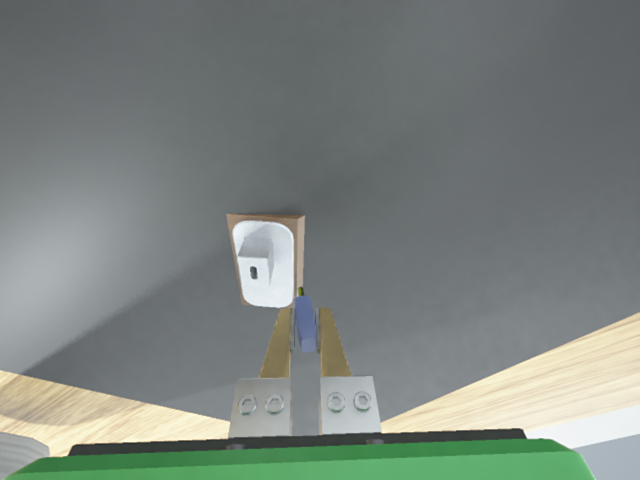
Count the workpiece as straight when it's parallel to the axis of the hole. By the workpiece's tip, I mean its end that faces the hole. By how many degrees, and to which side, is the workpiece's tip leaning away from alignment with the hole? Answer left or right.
11 degrees, left

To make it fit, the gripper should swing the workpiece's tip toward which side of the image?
Right

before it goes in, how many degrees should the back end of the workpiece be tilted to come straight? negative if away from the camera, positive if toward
-6°

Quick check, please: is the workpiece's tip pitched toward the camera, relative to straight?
No

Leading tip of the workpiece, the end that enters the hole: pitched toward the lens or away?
Away

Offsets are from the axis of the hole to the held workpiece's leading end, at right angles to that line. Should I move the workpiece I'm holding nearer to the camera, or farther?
I should move it nearer.

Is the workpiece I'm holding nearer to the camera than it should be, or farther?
It's farther than it should be.

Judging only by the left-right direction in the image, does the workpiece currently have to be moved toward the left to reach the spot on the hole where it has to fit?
Yes
